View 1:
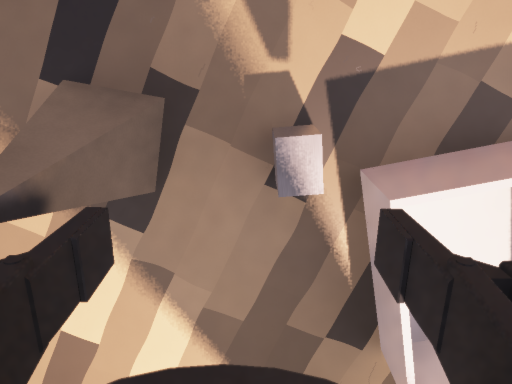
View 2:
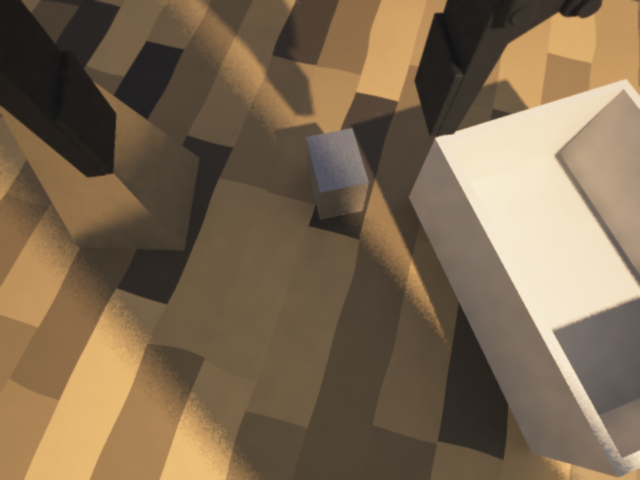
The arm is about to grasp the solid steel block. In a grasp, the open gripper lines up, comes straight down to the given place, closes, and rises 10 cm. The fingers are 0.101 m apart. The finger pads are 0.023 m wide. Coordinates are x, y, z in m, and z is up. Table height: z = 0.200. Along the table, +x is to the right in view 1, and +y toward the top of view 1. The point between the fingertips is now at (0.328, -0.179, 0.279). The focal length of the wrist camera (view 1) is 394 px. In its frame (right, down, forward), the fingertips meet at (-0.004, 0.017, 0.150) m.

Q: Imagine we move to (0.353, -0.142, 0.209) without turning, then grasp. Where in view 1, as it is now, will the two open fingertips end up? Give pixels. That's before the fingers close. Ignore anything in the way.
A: (196, 113) and (390, 115)

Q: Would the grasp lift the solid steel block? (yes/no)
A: yes

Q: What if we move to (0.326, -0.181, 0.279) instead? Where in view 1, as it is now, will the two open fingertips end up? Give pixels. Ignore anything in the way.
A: (106, 240) and (370, 241)

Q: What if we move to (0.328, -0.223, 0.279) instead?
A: (124, 333) and (366, 334)

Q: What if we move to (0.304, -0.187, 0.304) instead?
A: (13, 291) and (322, 292)
